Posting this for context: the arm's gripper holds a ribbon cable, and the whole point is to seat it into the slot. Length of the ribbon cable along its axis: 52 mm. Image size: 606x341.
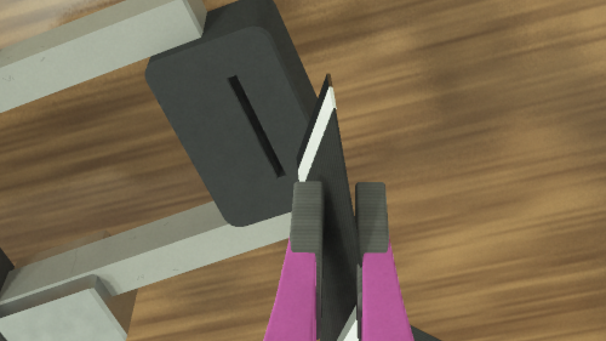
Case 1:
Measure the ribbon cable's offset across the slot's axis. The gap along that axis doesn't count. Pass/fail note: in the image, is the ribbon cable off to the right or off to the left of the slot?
Off to the right
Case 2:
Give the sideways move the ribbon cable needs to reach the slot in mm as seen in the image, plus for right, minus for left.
-12.0 mm
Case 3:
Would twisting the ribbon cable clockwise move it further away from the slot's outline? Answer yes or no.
Yes
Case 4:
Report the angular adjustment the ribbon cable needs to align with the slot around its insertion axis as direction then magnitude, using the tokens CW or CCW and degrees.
CCW 35
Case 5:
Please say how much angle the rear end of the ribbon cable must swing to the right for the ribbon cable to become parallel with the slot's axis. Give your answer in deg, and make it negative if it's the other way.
-8
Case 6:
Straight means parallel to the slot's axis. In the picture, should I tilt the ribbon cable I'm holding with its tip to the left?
No
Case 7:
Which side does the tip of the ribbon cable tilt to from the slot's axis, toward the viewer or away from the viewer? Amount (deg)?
toward, 16°
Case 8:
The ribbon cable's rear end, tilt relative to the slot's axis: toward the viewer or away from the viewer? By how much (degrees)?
away, 16°
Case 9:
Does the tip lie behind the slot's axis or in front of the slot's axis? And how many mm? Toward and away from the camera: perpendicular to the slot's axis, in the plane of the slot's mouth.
in front, 7.0 mm
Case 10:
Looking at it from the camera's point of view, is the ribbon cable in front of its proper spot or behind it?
front
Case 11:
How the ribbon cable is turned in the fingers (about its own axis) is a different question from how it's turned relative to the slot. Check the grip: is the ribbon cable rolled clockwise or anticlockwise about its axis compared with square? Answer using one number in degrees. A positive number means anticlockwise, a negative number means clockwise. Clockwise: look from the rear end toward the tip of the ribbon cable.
-16
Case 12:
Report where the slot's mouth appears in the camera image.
x=257, y=129
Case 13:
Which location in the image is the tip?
x=312, y=117
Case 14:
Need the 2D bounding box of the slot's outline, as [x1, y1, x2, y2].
[227, 75, 286, 178]
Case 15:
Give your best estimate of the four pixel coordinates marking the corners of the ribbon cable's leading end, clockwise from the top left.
x=326, y=74, x=329, y=75, x=299, y=156, x=296, y=156
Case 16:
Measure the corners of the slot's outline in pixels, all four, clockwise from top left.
x=227, y=78, x=236, y=75, x=286, y=175, x=278, y=178
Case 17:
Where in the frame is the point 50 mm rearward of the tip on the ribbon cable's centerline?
x=341, y=317
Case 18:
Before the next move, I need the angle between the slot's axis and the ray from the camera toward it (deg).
31°
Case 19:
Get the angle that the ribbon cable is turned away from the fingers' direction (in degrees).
19°
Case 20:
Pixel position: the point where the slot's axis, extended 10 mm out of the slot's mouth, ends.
x=255, y=152
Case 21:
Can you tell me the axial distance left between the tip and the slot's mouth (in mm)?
5.1 mm
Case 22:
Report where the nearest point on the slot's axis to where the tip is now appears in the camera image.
x=256, y=141
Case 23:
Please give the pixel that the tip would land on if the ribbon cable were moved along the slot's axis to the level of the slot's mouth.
x=312, y=106
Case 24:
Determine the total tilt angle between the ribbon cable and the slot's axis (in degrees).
18°
